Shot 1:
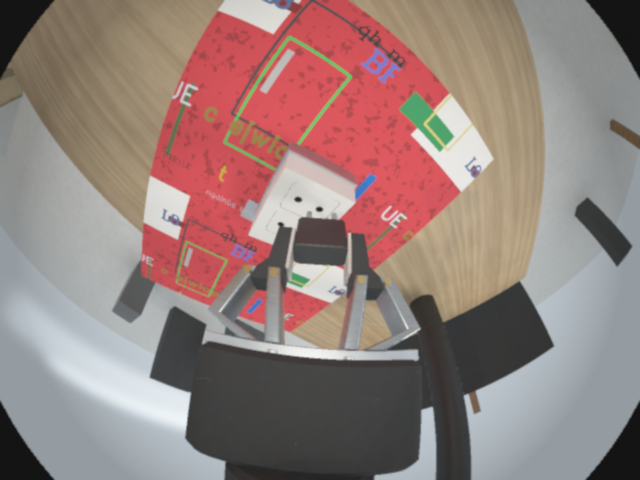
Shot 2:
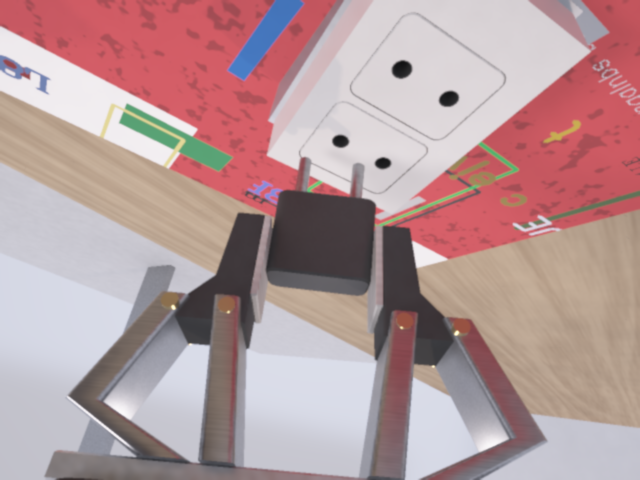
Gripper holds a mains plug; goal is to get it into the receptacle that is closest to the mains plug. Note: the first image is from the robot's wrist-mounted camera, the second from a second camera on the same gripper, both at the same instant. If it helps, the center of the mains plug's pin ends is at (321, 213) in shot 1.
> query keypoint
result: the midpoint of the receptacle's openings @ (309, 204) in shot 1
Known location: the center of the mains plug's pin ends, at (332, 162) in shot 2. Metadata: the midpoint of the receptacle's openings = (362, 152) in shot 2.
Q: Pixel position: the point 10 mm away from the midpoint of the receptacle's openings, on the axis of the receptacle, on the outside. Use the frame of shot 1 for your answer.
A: (307, 213)
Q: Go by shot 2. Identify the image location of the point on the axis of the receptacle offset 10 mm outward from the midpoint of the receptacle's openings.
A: (361, 172)
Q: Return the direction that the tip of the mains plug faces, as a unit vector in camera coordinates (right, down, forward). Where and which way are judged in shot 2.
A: [0.11, -0.91, 0.40]
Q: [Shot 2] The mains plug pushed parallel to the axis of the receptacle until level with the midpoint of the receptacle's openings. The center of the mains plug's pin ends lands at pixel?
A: (333, 147)
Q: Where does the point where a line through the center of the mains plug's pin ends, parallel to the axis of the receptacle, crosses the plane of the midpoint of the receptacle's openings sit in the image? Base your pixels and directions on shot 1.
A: (322, 206)
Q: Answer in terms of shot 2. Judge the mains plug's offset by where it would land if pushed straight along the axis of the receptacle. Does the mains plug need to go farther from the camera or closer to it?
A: Farther from the camera, by 1.7 mm.
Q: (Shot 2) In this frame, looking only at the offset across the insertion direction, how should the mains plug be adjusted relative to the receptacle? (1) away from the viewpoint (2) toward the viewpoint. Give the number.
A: 1
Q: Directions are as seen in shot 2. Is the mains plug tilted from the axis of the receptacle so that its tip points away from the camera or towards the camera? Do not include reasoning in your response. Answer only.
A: Towards
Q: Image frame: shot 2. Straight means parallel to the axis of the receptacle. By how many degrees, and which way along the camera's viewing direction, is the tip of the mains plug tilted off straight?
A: 12° toward the camera
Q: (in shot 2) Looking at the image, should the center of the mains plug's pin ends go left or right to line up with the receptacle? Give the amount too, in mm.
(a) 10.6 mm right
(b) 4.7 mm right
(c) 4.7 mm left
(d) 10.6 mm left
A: a
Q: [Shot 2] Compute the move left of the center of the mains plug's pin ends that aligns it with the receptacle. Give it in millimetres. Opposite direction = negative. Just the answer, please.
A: -10.6
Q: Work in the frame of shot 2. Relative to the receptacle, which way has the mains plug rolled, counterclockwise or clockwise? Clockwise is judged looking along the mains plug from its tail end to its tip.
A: Counterclockwise
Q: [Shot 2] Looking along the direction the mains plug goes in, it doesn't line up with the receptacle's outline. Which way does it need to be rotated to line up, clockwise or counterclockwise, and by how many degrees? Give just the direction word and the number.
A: clockwise 28
